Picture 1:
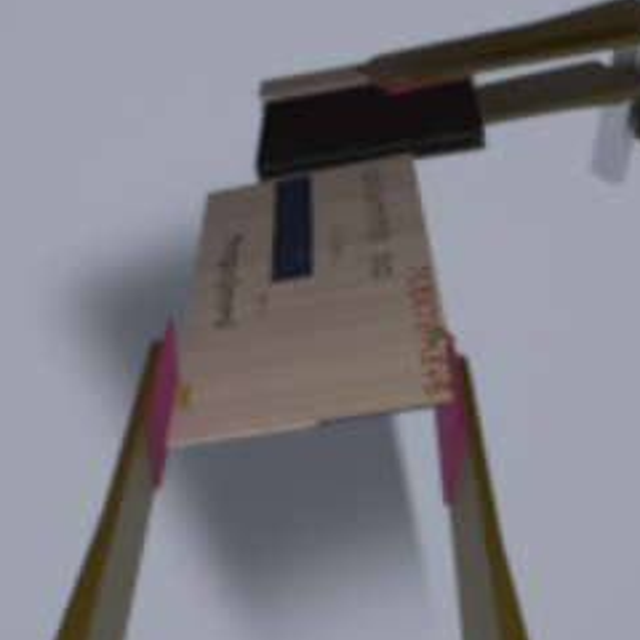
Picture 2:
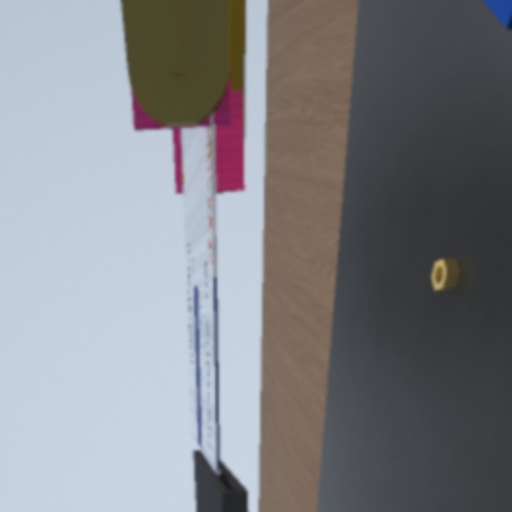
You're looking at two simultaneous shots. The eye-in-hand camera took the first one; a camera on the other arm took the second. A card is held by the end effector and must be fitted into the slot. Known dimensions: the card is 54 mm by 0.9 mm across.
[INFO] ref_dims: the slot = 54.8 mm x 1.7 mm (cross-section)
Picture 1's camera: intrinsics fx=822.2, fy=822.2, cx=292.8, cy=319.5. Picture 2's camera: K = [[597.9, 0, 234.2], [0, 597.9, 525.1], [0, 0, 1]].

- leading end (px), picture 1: [307, 174]
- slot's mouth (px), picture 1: [368, 157]
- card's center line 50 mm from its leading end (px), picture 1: [308, 297]
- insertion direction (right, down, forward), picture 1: [0.05, -0.67, 0.74]
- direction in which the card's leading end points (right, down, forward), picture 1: [0.01, -0.66, 0.75]
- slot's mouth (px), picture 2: [215, 466]
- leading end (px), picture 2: [203, 452]
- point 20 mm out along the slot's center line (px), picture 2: [212, 386]
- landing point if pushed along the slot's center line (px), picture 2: [203, 456]
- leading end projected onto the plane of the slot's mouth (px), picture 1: [308, 171]
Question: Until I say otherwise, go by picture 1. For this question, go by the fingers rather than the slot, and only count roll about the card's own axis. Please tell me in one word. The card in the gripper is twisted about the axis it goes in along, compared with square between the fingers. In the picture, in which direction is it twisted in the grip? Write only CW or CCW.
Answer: CCW
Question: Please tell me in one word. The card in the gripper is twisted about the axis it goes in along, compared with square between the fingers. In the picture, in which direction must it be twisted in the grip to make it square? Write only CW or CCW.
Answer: CW
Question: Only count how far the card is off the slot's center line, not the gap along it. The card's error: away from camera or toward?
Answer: Away from the camera.
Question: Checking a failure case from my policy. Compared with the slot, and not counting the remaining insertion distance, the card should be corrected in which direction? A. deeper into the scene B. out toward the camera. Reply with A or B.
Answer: B
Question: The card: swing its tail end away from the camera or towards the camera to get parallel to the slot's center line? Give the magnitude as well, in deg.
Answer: away, 1°
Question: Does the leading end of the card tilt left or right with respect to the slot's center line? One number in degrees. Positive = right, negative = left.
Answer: -2
